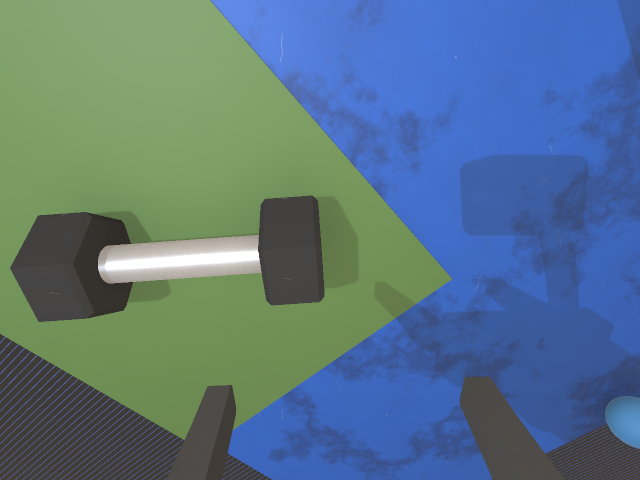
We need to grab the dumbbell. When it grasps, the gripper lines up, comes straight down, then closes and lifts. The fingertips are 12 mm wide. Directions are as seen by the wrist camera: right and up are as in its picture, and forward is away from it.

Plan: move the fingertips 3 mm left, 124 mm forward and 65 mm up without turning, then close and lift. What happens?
A finger hits the dumbbell on the way in.

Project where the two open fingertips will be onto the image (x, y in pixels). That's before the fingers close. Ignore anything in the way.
[277, 207] and [377, 204]

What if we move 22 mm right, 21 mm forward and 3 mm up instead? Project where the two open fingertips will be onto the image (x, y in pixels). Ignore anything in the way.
[312, 360] and [498, 354]

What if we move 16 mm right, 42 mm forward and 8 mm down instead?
[299, 369] and [458, 364]

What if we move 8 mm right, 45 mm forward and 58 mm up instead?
[281, 208] and [437, 204]

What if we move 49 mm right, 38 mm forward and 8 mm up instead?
[381, 333] and [544, 328]

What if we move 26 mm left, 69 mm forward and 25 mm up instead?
[217, 280] and [350, 276]

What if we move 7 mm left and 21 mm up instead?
[209, 322] and [437, 315]

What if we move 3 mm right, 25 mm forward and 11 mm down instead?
[261, 396] and [442, 390]
